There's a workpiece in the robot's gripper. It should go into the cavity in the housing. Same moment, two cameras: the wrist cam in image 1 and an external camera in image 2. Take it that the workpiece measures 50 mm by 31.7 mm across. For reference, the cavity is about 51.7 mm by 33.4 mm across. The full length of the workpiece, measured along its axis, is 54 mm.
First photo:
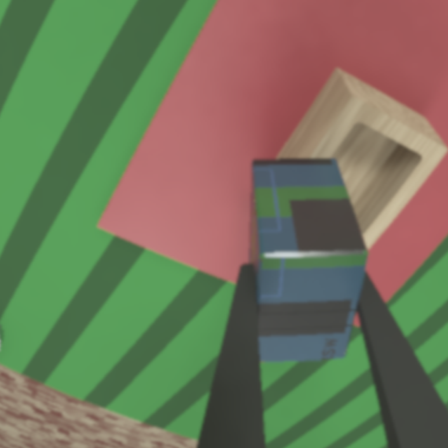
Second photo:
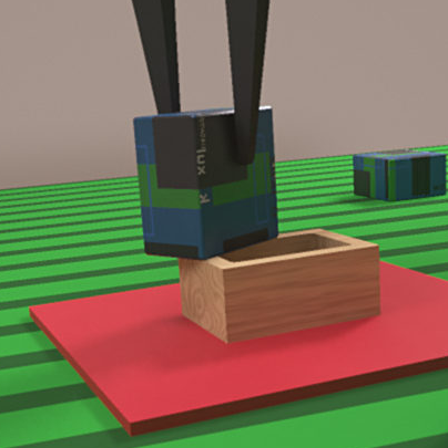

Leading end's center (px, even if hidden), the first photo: [290, 212]
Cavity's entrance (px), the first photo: [353, 191]
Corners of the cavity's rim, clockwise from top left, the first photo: [357, 120], [424, 156], [349, 251], [282, 223]
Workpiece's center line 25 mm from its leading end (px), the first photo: [297, 253]
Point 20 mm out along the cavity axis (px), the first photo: [365, 222]
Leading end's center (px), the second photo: [213, 246]
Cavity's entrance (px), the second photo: [275, 246]
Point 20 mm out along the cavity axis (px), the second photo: [272, 196]
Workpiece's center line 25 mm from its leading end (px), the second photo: [209, 185]
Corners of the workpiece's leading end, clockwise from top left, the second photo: [145, 255], [221, 233], [277, 237], [204, 260]
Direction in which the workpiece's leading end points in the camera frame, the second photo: [0.07, 0.97, 0.23]
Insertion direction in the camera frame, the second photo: [0.07, 0.97, 0.23]
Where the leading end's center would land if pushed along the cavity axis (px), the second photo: [213, 246]
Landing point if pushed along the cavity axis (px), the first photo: [290, 211]
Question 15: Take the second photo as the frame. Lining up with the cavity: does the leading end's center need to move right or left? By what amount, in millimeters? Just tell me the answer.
25 mm right
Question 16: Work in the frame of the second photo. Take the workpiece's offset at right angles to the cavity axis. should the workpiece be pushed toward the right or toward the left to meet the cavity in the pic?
toward the right
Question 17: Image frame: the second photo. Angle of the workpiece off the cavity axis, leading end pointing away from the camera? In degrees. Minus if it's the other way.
0
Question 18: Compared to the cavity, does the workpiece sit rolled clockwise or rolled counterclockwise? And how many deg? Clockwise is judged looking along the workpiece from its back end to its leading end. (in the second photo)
29 degrees counterclockwise
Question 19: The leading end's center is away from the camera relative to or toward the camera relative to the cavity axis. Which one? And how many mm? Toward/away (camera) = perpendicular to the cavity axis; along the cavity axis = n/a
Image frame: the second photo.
8 mm away
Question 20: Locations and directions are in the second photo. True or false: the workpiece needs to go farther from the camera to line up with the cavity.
False
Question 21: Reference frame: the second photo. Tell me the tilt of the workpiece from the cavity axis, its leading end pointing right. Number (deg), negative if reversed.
0
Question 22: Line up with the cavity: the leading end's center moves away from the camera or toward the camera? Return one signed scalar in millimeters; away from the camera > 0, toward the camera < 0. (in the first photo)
-1
